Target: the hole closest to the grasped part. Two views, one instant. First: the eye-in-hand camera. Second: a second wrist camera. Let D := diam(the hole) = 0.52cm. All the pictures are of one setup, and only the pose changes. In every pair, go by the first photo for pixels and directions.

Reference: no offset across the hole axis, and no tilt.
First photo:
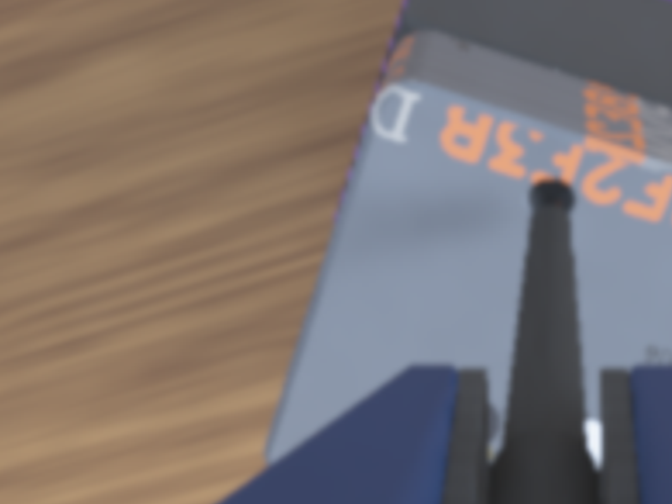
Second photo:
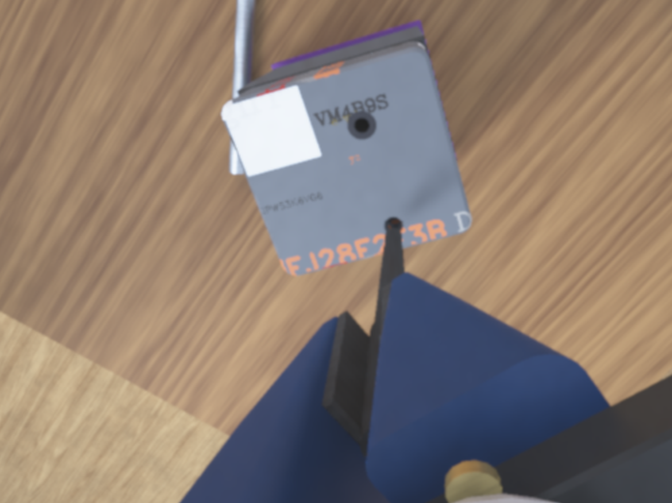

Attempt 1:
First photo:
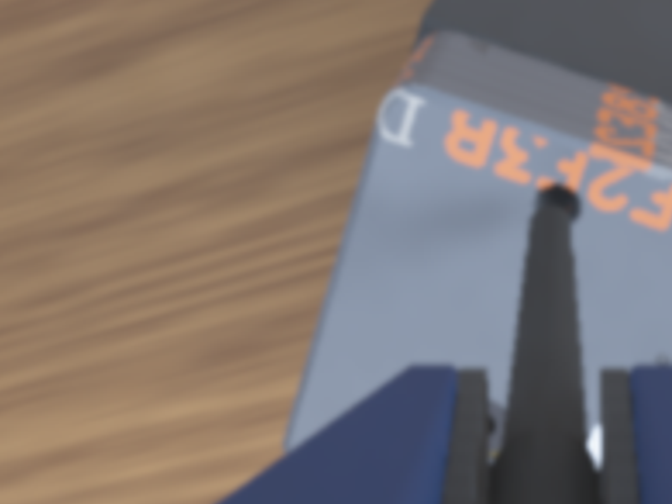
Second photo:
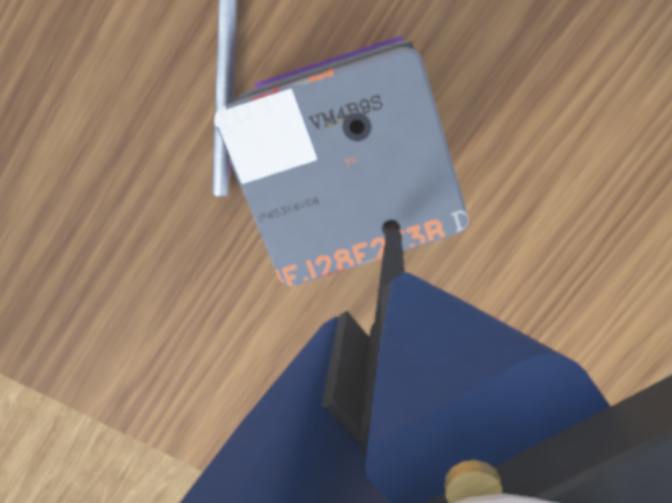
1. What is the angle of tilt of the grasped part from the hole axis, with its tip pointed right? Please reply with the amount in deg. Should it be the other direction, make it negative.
-5.3

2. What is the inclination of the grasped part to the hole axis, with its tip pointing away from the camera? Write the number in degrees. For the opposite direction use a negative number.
+2.4

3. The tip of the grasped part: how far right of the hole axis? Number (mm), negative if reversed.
-0.2
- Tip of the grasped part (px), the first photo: (550, 224)
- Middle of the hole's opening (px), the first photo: (556, 206)
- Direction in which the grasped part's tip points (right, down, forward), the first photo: [0.00, -0.33, 0.94]

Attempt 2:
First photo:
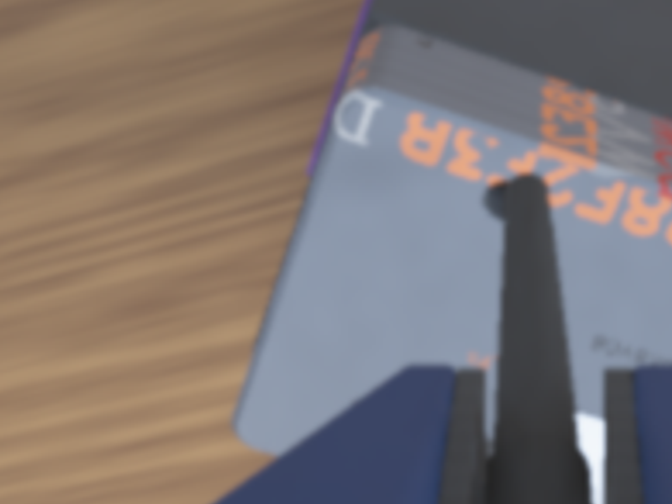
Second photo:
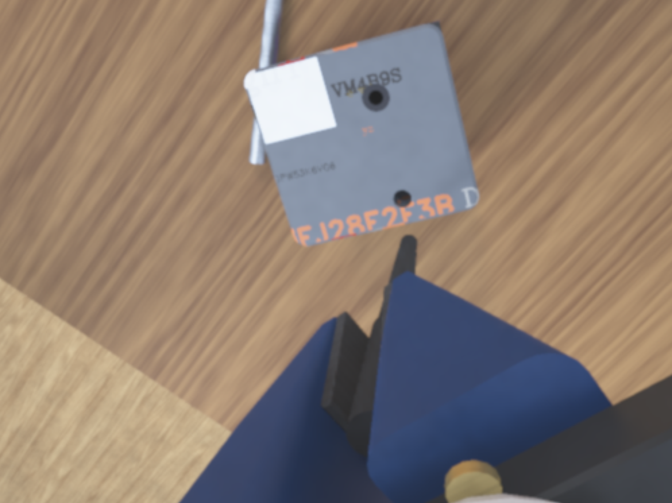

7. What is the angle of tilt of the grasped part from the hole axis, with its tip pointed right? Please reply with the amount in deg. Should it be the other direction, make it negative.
-2.5

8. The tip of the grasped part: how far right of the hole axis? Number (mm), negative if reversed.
+2.3
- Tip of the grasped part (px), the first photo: (527, 191)
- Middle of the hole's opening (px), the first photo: (505, 201)
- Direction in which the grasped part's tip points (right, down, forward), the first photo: [-0.04, -0.42, 0.91]
